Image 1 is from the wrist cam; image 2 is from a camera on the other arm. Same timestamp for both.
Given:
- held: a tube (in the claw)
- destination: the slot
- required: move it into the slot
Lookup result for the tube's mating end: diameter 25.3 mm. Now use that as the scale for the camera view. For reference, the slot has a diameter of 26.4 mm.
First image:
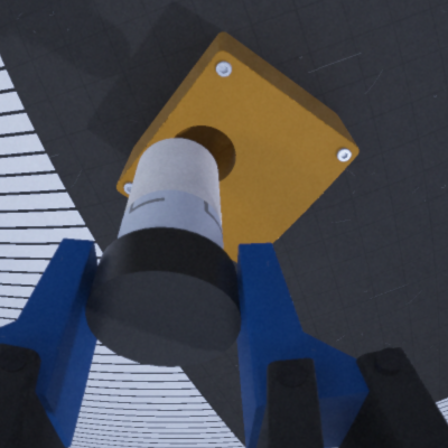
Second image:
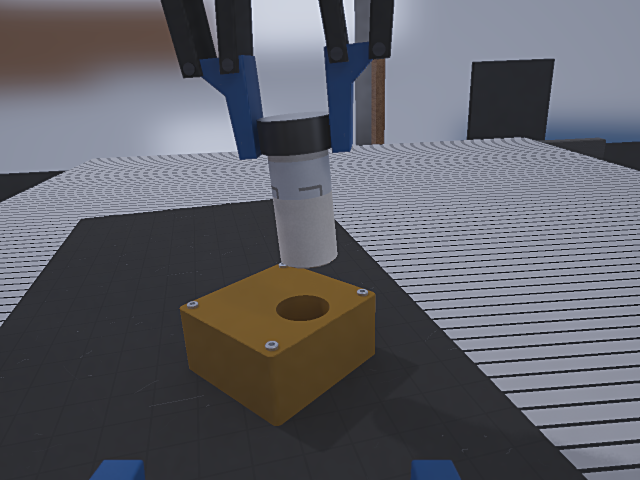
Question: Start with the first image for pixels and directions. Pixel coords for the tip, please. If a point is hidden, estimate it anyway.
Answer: (177, 172)

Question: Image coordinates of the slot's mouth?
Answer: (201, 156)

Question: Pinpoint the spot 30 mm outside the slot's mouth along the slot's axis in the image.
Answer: (196, 198)

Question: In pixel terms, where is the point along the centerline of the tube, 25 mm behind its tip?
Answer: (172, 218)

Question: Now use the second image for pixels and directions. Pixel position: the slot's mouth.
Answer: (302, 307)

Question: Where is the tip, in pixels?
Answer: (309, 258)

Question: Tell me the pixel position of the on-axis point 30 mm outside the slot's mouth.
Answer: (299, 250)

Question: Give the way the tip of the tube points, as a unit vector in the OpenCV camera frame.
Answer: [0.09, 0.94, 0.34]

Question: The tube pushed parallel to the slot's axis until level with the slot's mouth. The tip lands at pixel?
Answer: (312, 317)

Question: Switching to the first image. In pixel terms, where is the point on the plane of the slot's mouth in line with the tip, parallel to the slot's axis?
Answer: (186, 133)

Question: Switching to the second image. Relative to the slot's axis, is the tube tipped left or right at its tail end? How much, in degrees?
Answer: 3° left

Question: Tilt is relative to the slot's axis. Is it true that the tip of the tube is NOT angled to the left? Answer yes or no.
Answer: yes

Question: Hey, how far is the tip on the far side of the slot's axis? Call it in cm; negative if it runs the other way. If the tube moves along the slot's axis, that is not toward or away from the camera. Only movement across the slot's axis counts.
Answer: -1.04

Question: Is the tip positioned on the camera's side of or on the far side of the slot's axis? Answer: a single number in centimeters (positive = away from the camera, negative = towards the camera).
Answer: -1.04

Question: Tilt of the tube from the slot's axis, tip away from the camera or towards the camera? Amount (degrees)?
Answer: 1° towards
